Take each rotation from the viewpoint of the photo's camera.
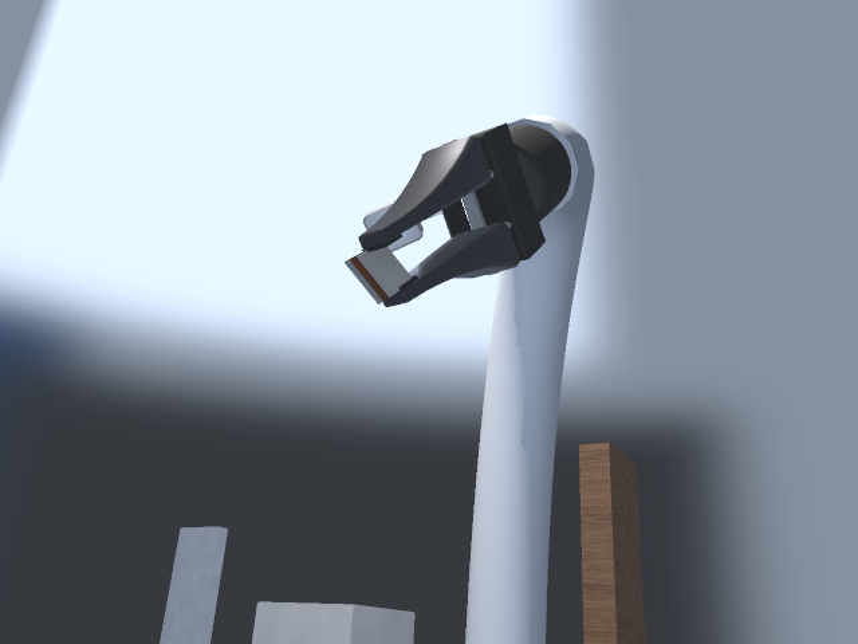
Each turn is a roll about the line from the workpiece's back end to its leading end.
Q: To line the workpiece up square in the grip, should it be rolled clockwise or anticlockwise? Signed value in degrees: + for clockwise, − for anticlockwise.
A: 23
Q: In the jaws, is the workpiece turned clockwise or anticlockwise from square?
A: anticlockwise
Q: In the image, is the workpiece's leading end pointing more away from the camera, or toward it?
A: toward
